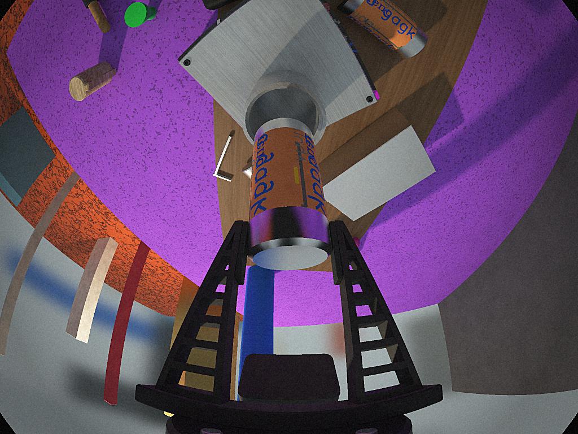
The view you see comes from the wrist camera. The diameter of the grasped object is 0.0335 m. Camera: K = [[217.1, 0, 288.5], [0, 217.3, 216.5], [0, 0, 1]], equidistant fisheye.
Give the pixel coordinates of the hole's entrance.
[283, 122]
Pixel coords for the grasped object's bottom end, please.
[283, 139]
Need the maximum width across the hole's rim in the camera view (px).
71 px
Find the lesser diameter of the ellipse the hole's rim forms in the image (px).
62 px
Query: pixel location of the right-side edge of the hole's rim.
[319, 124]
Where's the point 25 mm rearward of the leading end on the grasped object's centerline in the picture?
[285, 171]
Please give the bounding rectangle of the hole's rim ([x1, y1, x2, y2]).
[248, 89, 319, 151]
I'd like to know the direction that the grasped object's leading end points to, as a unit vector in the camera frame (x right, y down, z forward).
[-0.05, -0.87, 0.50]
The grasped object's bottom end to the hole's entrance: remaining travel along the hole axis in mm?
10 mm
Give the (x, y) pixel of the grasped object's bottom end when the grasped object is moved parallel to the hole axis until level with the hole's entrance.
[283, 131]
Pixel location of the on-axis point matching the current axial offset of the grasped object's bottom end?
[283, 130]
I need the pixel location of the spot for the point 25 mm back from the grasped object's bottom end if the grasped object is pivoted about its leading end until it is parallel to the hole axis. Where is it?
[282, 165]
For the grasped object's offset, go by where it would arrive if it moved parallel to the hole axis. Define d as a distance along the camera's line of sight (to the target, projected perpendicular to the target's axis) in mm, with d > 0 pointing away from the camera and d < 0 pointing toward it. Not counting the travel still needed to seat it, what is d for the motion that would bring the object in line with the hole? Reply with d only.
-6
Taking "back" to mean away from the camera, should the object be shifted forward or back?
forward
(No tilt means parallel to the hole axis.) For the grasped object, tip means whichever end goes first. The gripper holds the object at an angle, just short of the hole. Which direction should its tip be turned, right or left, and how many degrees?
Right, 3 degrees
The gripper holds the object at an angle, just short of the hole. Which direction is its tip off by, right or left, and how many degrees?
Left, 3 degrees
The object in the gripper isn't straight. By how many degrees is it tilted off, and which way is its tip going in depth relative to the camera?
9°, tip toward the camera
